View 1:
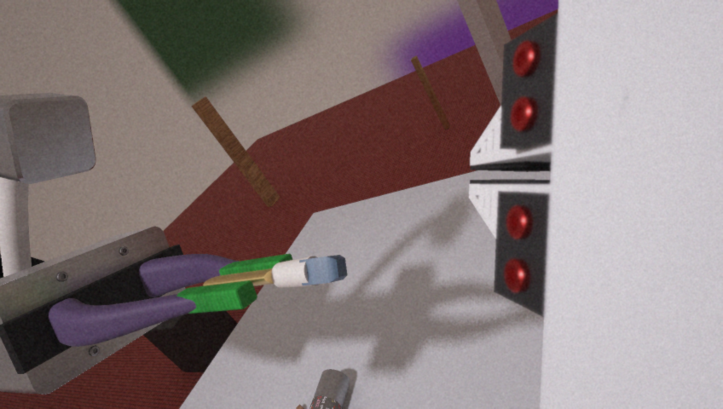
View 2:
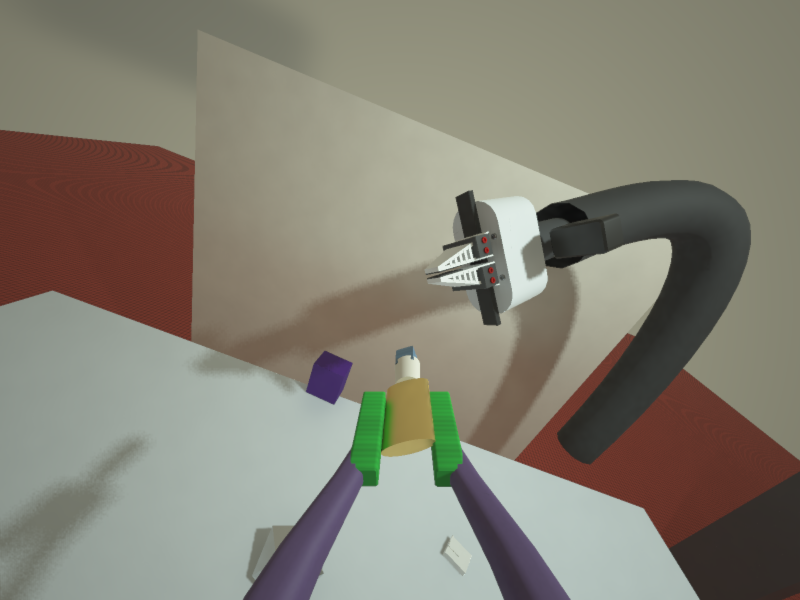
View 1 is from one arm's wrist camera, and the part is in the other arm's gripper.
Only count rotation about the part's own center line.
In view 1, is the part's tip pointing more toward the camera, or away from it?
Toward
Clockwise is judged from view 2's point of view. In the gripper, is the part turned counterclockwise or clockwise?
Counterclockwise
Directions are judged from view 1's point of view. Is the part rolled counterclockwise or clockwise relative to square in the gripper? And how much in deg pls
Clockwise, 18 deg
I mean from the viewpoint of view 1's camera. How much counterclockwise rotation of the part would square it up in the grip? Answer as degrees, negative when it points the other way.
18
